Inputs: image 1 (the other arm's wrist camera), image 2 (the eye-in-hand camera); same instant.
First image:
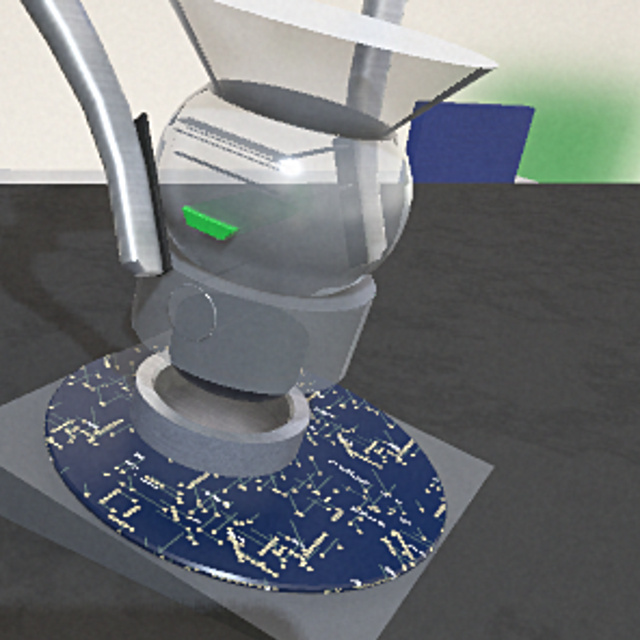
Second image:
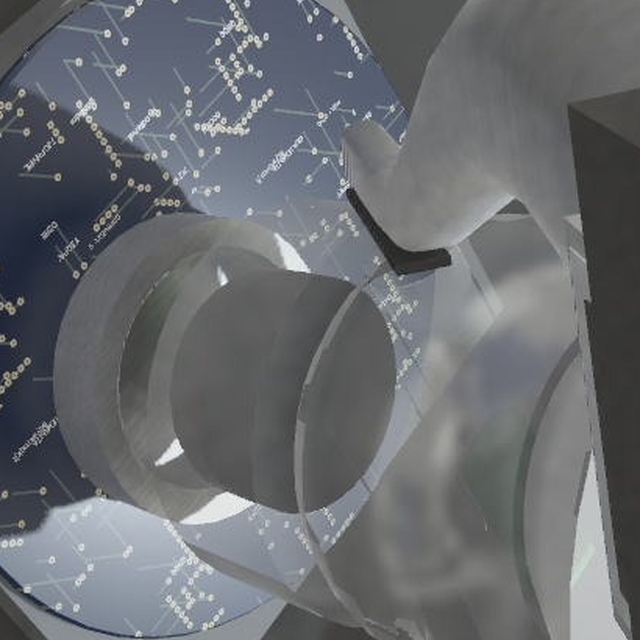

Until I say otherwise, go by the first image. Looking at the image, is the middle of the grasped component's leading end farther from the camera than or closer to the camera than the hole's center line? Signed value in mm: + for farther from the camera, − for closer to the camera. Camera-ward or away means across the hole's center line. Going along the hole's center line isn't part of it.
0

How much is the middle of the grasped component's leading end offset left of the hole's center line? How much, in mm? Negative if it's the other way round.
0
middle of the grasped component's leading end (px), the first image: (231, 368)
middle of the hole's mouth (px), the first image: (224, 392)
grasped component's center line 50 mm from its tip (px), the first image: (299, 120)
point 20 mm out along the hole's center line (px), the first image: (246, 308)
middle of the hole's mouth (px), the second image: (218, 372)
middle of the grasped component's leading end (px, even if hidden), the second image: (253, 379)
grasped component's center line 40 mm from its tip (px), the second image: (521, 450)
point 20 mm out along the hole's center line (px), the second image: (331, 402)
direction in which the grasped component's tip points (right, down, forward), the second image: [-0.60, -0.11, 0.79]
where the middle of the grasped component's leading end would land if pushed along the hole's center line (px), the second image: (220, 370)
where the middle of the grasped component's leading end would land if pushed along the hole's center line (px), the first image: (225, 392)
